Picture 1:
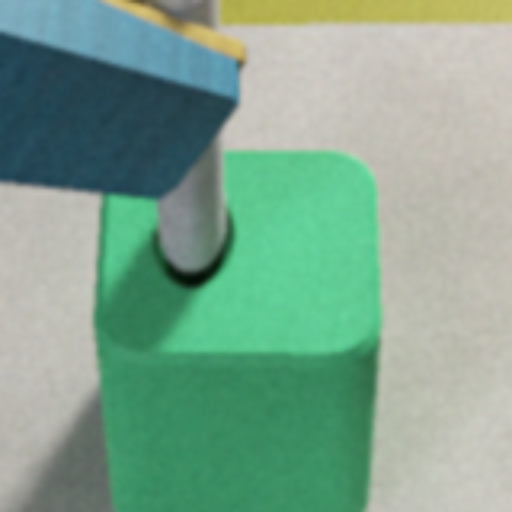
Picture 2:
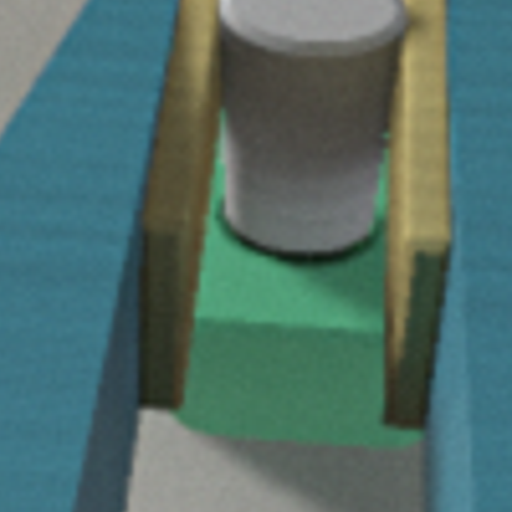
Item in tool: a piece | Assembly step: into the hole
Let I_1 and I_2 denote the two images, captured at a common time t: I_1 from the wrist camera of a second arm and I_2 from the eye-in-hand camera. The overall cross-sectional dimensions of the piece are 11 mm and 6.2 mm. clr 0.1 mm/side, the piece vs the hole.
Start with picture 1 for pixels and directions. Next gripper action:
It's lined up and straight, so push it straight in.
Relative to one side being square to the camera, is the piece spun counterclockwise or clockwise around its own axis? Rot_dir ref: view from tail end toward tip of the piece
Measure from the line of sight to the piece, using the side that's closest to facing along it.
Clockwise
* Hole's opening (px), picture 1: x=193, y=236
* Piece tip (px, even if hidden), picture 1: x=192, y=228
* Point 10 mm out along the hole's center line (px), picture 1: x=190, y=166
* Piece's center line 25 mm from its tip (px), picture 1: x=183, y=39
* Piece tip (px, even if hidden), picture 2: x=299, y=215
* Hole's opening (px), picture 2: x=299, y=219
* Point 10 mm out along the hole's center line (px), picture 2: x=303, y=168
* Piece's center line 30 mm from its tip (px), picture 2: x=311, y=37
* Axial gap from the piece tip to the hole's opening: 1.1 mm
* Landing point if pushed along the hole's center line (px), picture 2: x=298, y=220
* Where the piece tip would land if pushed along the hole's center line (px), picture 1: x=192, y=235
